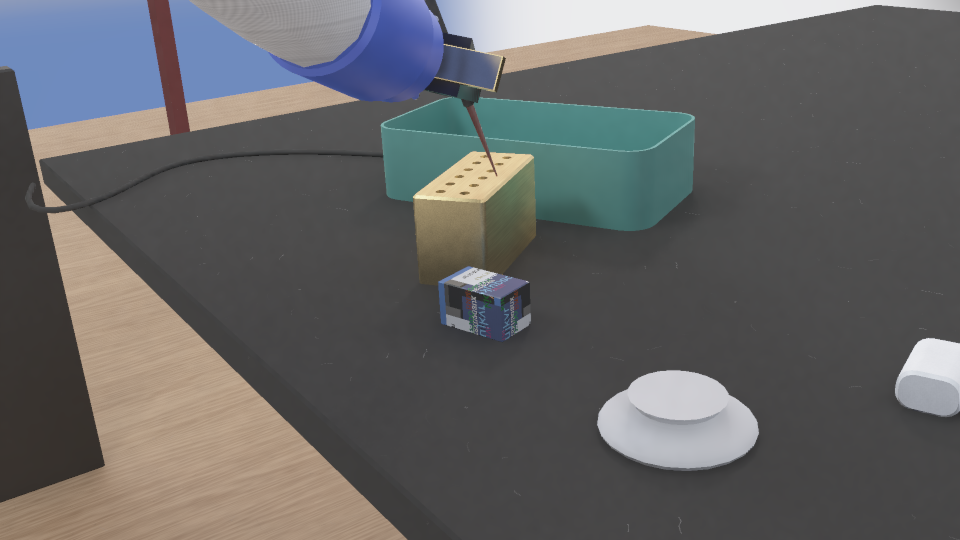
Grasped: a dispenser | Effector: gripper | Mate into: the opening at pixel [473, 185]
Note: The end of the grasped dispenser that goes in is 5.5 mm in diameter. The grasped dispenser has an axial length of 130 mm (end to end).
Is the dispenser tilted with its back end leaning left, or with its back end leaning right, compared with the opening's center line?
Left

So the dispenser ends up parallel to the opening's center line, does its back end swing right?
Yes

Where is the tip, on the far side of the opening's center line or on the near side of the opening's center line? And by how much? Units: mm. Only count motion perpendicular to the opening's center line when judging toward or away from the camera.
Hard to tell from this view: somewhere between 4.0 mm to the near side and 6.0 mm to the far side. A closer look or another angle would help.
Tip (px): (496, 176)
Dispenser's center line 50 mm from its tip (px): (471, 110)
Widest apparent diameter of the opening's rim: 10 px
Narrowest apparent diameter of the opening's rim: 3 px
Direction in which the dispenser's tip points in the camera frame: [0.35, 0.86, 0.36]
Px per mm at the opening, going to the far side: 0.4
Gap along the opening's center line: 5.2 mm
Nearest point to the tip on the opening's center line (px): (473, 178)
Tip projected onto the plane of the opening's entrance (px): (497, 183)
